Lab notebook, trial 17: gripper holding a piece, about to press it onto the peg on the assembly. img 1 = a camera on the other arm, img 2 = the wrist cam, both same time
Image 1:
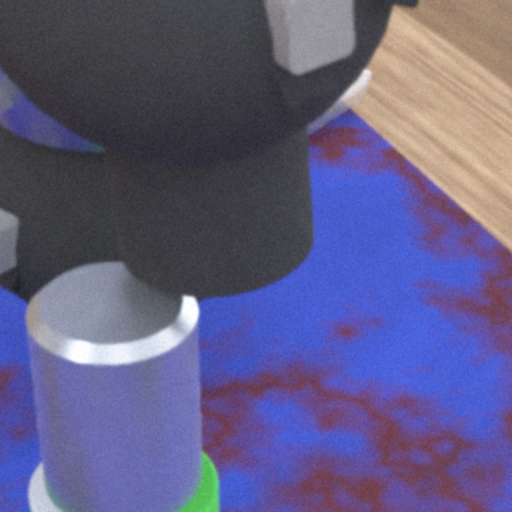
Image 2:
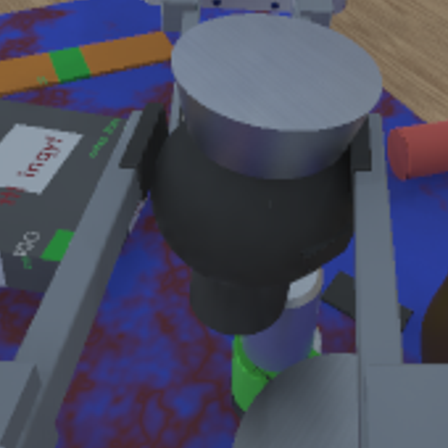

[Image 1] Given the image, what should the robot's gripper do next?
Swing the piece's rear end 4.8 degrees to the right, pivoting on its bottom. Shift the piece 16 mm to the left and 9 mm toward the viewer. Then push it straight on.
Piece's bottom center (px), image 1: (217,242)
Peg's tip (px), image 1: (111,302)
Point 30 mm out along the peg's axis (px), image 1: (98,122)
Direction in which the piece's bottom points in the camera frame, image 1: [0.04, 0.75, 0.65]
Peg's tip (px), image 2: (285,270)
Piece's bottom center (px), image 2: (238,292)
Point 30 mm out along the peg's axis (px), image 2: (292,203)
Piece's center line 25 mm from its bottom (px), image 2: (249,233)
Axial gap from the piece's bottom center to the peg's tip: 4 mm
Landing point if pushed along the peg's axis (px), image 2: (238,301)
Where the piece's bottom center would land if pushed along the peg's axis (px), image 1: (218,265)
